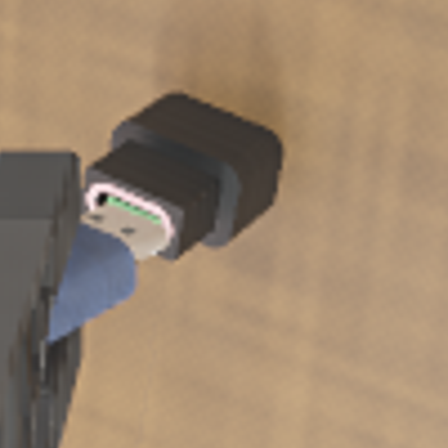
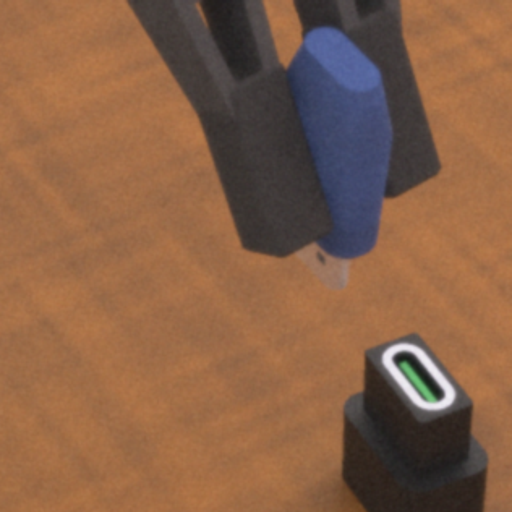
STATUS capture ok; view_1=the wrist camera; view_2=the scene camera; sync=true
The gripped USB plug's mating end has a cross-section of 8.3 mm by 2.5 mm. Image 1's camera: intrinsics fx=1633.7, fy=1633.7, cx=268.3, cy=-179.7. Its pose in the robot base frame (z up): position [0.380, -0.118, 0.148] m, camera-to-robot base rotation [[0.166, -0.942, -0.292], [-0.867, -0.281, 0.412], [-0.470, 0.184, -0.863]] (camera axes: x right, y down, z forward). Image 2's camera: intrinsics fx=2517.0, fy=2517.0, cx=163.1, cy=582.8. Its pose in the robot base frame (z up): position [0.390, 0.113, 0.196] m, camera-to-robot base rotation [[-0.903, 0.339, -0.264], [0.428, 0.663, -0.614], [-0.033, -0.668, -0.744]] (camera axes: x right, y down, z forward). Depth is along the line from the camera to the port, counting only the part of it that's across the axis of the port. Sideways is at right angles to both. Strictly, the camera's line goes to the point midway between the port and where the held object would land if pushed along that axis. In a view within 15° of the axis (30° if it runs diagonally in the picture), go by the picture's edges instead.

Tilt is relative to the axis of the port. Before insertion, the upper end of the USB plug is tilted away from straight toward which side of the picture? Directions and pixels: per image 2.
Right

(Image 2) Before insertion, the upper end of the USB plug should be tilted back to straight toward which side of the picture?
Left

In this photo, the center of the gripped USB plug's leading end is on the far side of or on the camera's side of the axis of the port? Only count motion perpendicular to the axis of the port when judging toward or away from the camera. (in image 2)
Far side

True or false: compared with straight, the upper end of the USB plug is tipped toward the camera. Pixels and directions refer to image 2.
True

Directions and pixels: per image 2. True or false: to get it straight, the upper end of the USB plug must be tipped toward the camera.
False

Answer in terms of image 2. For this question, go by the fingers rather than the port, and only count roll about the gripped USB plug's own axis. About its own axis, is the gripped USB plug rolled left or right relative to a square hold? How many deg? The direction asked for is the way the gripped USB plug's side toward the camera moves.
Left, 3°

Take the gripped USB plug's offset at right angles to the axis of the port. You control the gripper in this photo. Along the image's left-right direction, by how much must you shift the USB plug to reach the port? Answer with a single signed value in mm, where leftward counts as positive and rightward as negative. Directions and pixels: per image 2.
-10.5 mm

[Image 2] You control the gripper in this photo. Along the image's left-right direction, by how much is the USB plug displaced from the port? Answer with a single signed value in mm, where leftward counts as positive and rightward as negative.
+10.5 mm

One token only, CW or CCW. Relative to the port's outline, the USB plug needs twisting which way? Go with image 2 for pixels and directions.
CW

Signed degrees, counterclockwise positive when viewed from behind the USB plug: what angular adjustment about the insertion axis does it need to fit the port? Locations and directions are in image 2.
-8
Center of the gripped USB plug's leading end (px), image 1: (135,224)
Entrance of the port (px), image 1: (129,214)
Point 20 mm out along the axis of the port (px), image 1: (11,299)
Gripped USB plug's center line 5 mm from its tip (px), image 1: (99,243)
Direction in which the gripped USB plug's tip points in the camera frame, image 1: [0.59, -0.15, 0.80]
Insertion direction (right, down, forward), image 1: [0.47, -0.18, 0.86]
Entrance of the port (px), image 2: (418,376)
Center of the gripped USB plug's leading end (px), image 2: (318,263)
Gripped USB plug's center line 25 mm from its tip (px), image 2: (339,79)
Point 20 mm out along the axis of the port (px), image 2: (427,225)
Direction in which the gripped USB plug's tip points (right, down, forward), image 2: [-0.03, 0.57, 0.82]
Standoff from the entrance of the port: 12.5 mm
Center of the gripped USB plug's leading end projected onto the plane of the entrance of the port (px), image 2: (316,355)
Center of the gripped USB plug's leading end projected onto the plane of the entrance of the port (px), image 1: (203,174)

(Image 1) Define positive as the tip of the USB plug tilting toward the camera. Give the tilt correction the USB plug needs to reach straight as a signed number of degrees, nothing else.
-5

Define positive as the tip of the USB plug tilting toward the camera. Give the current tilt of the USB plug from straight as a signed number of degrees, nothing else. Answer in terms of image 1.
5
